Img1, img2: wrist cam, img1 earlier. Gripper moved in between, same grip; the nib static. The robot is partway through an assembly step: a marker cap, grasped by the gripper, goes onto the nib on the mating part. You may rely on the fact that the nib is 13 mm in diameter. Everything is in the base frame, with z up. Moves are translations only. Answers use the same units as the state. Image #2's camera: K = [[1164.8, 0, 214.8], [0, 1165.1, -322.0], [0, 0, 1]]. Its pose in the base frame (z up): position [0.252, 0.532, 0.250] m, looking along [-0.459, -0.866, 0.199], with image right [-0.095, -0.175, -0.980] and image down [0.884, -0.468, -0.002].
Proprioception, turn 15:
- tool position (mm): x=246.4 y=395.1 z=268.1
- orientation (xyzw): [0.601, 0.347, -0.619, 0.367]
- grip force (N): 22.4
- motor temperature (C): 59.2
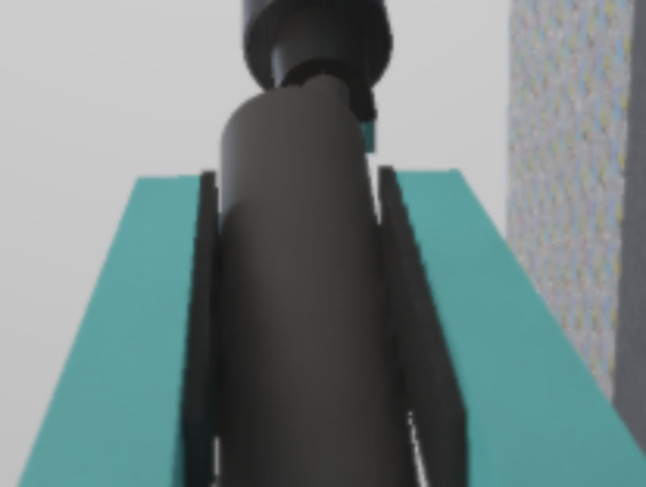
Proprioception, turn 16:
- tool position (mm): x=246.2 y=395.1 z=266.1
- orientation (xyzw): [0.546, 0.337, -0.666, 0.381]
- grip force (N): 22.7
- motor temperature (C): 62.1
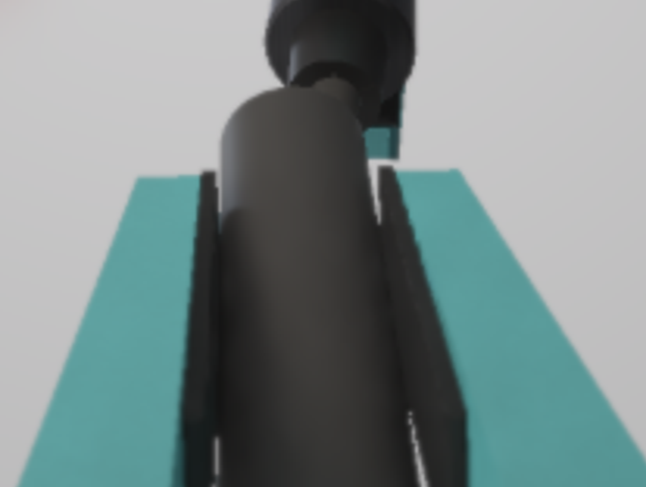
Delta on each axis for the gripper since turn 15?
x=-0.2 y=0.0 z=-2.0
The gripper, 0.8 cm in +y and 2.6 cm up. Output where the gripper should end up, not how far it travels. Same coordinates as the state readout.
x=246.2 y=403.1 z=292.1
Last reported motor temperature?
62.1 C
